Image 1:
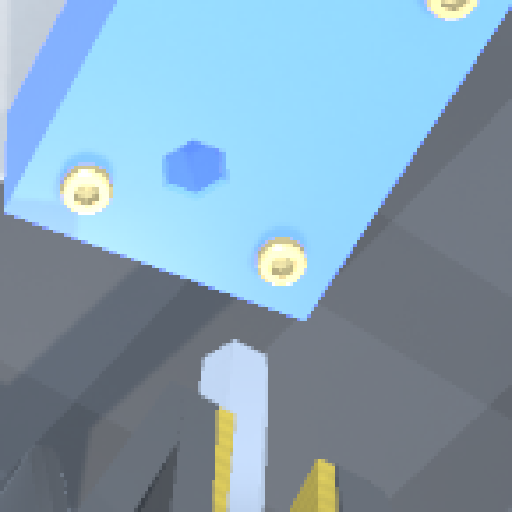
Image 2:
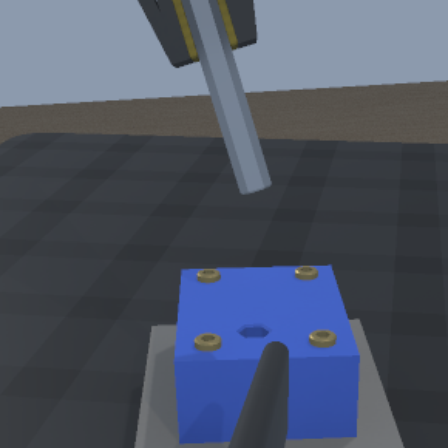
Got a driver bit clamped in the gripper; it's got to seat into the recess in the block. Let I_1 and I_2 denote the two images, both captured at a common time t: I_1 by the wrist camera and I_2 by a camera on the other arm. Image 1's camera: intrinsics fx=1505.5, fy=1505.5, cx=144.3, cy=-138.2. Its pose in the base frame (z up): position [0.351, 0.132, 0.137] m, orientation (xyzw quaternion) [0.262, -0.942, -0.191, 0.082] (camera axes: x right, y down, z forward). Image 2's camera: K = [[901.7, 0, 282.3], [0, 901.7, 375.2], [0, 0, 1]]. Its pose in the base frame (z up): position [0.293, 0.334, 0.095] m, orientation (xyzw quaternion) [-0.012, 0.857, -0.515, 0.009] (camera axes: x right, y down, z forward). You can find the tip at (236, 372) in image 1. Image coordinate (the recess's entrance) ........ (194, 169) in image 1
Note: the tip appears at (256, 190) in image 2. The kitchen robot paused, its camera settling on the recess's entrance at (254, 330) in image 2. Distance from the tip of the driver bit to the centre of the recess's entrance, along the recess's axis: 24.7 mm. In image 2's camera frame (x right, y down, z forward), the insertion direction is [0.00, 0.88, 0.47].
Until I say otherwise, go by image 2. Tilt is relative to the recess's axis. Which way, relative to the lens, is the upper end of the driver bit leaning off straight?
Away from the lens
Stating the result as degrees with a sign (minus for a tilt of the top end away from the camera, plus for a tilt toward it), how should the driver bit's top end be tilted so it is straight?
+12°
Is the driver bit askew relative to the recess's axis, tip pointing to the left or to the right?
right
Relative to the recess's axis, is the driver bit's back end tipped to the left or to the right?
left
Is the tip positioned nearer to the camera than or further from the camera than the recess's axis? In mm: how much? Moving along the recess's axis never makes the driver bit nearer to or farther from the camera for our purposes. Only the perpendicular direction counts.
0.3 mm further
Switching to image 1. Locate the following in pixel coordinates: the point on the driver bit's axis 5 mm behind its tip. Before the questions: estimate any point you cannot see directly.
(233, 404)
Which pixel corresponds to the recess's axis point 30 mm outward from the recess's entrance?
(232, 427)
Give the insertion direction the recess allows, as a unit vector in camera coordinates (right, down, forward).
[-0.06, -0.40, 0.91]
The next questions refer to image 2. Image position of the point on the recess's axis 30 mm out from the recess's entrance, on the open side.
(250, 157)
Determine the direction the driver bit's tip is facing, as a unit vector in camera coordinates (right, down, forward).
[0.29, 0.92, 0.28]
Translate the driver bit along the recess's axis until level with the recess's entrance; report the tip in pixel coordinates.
(259, 329)
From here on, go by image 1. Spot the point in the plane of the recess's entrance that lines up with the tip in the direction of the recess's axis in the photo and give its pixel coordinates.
(205, 170)
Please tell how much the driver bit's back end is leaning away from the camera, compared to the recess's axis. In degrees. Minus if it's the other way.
-19
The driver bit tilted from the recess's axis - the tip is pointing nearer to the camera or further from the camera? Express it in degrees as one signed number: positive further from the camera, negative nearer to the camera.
+19
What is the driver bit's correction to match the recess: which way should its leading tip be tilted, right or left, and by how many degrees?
Left, 6 degrees
